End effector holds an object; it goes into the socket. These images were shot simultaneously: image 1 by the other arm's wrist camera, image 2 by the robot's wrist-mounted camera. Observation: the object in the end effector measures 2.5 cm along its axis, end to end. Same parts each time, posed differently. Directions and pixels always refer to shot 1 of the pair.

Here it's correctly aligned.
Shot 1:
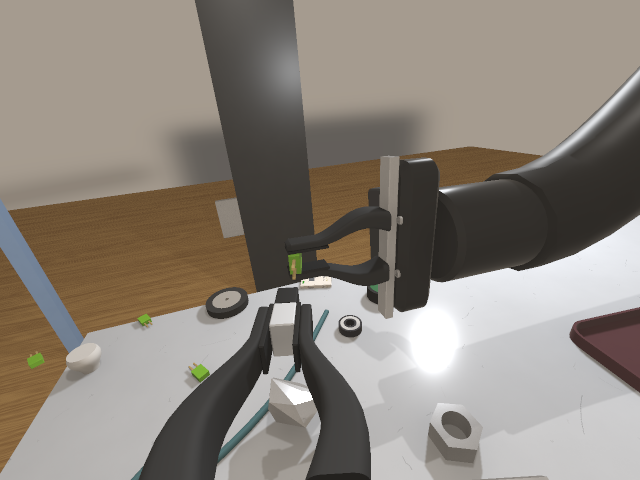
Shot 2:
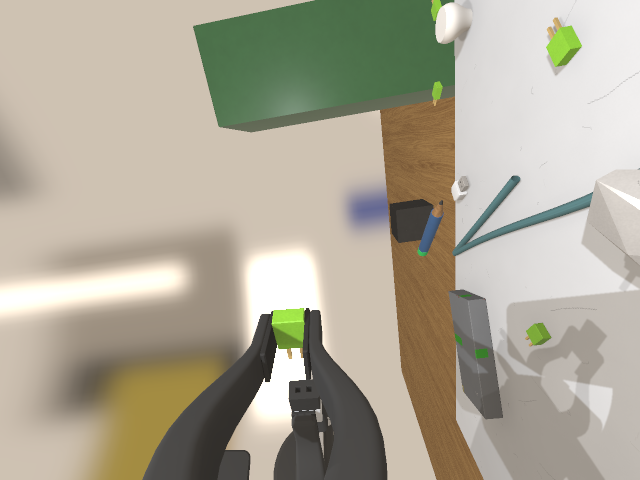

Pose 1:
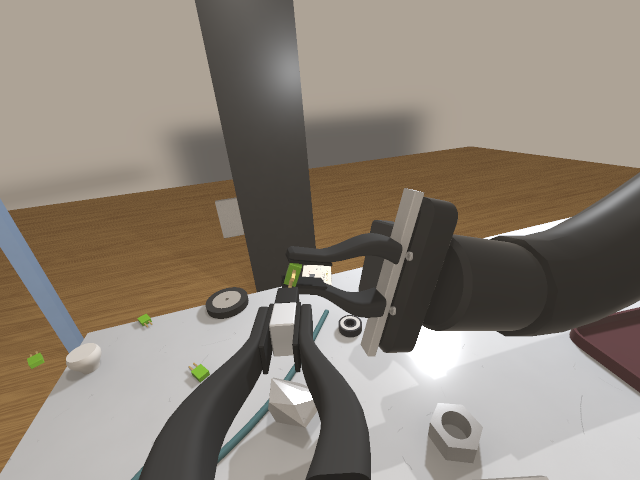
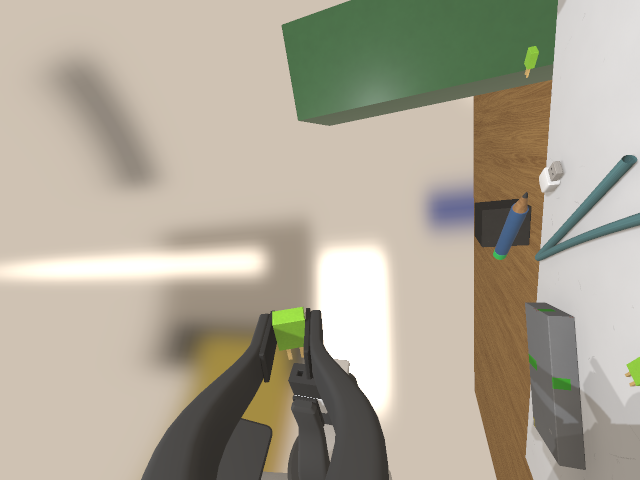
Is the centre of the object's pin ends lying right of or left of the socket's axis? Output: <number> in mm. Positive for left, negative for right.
0.4
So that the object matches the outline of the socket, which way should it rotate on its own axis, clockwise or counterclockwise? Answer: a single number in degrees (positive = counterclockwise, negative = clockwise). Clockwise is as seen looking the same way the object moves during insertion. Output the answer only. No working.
-21
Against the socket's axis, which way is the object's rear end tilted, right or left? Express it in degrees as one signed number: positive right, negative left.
1
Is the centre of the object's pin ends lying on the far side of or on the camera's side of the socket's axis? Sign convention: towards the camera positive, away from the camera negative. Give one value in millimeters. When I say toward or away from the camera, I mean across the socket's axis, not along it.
1.4
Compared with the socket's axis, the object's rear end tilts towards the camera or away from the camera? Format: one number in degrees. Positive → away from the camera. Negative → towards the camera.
5
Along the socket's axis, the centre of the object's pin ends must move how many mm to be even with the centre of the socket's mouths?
12.0 mm

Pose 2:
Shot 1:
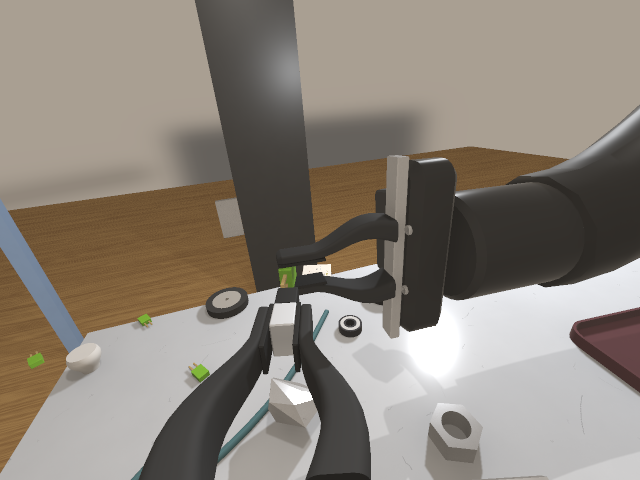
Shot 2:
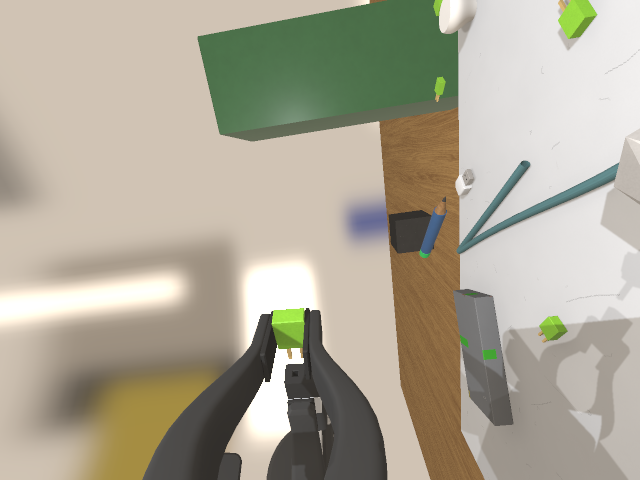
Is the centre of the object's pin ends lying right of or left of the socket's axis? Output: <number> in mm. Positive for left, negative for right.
3.4
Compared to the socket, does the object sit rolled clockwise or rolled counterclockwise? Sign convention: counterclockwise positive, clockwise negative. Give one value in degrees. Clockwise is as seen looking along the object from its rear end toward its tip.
0
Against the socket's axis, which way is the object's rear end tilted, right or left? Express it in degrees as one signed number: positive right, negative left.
2
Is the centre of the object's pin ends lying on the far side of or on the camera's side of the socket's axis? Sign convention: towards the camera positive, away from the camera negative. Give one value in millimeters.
0.6
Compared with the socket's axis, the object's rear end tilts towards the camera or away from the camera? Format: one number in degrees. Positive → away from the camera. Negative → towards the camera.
-1
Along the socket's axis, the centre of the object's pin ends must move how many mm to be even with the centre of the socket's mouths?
6.1 mm

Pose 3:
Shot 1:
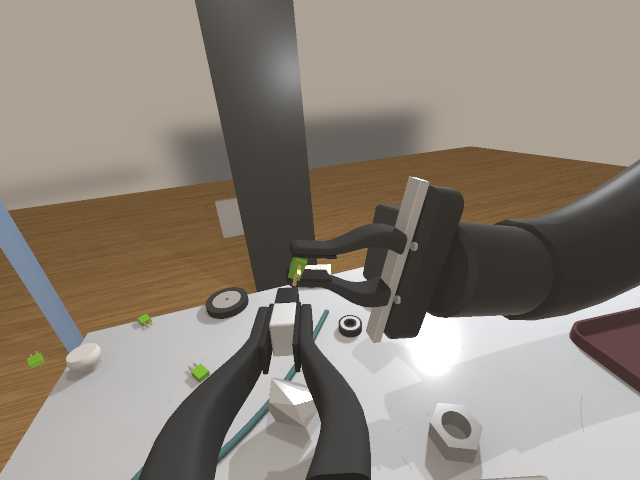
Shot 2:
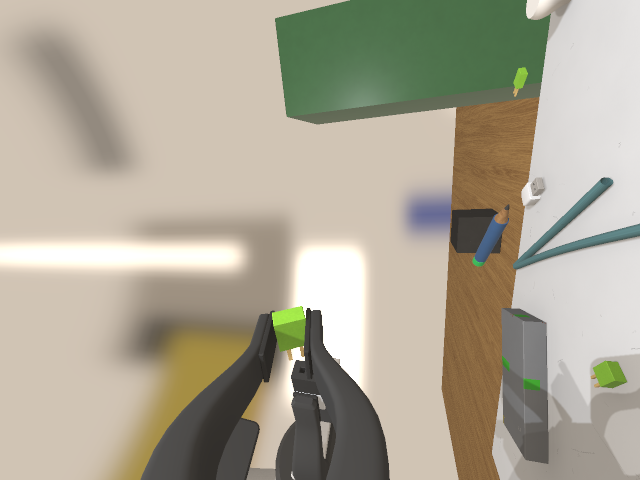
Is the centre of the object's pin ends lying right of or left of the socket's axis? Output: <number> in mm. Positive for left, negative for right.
-1.8
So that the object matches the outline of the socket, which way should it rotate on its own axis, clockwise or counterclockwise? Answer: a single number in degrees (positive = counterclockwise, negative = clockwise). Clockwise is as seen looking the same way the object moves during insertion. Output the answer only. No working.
-25
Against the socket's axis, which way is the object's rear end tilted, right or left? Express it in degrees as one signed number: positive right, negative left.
0
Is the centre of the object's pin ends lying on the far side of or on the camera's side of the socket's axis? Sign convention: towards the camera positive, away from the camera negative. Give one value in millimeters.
3.2
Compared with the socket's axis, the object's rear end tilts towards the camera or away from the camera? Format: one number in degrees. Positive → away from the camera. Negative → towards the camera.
0
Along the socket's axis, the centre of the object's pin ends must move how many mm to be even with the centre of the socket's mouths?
13.4 mm

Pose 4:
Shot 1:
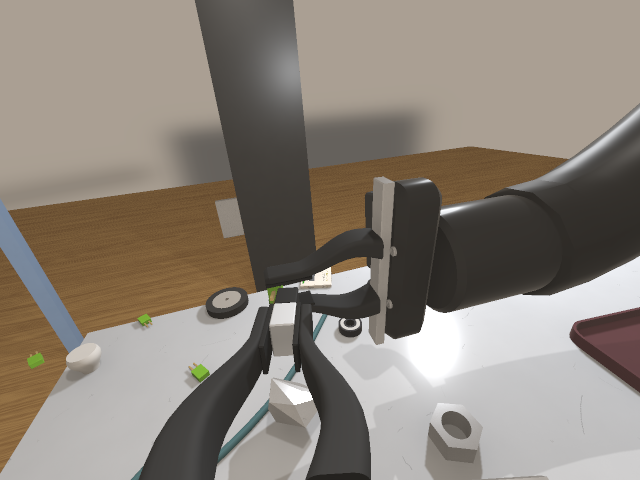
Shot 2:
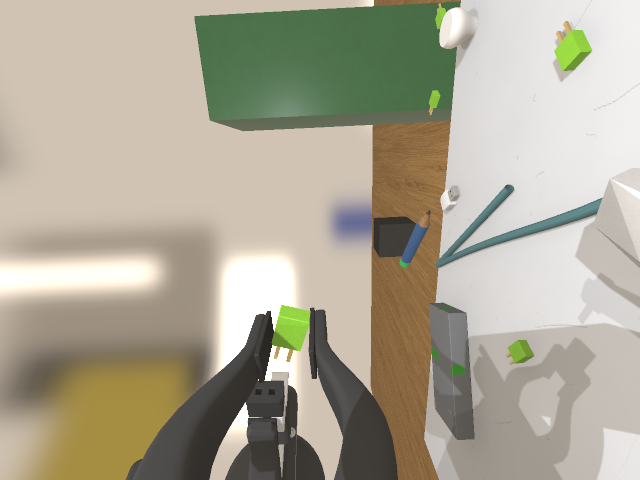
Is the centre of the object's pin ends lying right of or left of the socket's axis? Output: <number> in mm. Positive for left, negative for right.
6.9
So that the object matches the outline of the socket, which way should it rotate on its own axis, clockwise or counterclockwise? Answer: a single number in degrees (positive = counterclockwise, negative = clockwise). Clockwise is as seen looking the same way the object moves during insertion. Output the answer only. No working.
5
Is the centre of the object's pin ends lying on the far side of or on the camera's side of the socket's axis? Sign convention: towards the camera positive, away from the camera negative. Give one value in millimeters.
-7.9
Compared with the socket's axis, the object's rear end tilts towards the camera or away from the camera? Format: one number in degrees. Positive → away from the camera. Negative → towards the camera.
13
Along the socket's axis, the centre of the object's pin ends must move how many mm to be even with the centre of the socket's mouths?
7.3 mm
